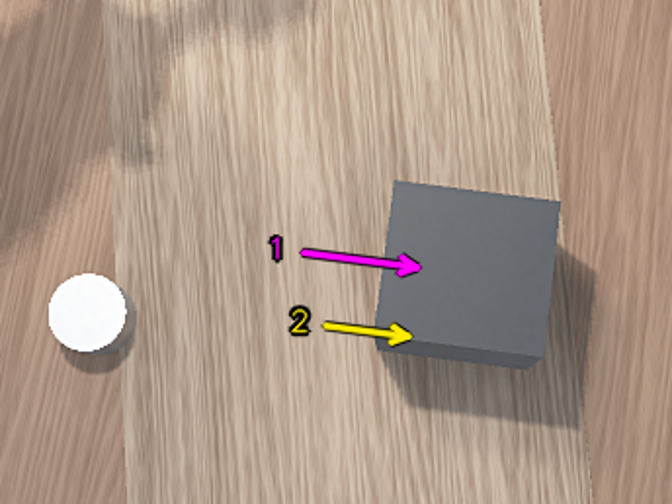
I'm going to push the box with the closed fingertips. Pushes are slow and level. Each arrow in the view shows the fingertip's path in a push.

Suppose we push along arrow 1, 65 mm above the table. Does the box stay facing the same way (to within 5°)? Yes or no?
Yes
